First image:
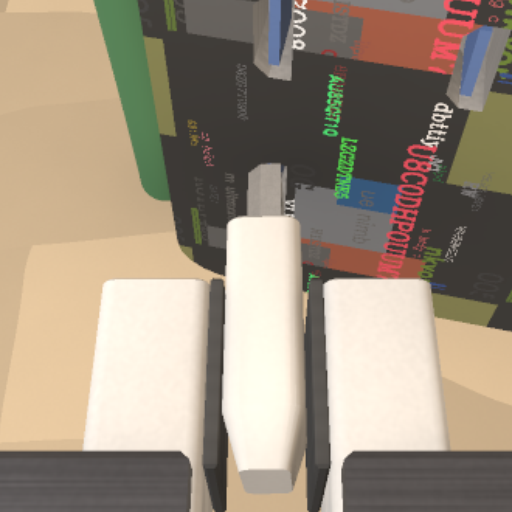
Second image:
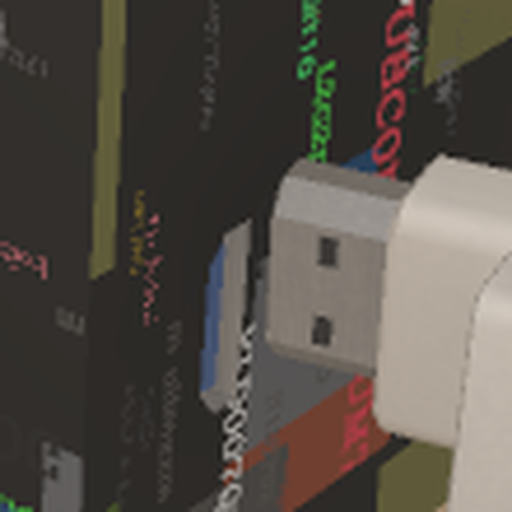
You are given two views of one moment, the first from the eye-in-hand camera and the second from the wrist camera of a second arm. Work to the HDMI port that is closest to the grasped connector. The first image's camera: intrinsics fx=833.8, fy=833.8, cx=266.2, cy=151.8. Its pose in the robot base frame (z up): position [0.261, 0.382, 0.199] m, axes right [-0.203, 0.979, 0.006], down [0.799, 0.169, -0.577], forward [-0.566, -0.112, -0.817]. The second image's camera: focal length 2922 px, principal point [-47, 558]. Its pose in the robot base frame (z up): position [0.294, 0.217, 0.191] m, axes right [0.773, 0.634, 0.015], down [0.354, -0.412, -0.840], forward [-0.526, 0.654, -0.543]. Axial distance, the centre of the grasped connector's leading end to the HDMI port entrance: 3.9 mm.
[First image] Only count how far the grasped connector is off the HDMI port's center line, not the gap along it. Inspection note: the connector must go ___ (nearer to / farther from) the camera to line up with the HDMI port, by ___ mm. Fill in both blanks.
Farther from, 6 mm
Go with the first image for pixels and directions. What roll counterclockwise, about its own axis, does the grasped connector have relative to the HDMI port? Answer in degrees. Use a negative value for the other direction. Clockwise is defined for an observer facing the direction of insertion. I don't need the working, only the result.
+4
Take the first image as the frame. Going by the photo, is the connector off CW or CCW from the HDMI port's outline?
It's off 4° CCW.
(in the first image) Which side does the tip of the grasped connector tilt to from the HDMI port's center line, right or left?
left
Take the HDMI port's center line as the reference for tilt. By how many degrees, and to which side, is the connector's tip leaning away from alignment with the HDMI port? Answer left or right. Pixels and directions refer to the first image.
12 degrees, left
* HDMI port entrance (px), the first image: [270, 190]
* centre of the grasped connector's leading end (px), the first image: [266, 190]
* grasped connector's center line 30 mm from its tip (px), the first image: [266, 402]
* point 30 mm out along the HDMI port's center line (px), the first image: [223, 382]
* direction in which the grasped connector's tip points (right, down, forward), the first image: [0.00, -0.82, 0.57]
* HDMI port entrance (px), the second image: [224, 322]
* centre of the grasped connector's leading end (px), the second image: [279, 262]
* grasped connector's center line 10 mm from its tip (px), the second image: [417, 296]
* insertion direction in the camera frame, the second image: [-0.77, -0.35, 0.53]
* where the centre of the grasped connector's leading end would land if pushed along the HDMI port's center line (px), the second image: [231, 245]
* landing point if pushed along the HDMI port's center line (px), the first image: [272, 168]
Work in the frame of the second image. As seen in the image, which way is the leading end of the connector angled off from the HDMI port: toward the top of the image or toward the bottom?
bottom
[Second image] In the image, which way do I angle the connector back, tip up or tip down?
Tip up
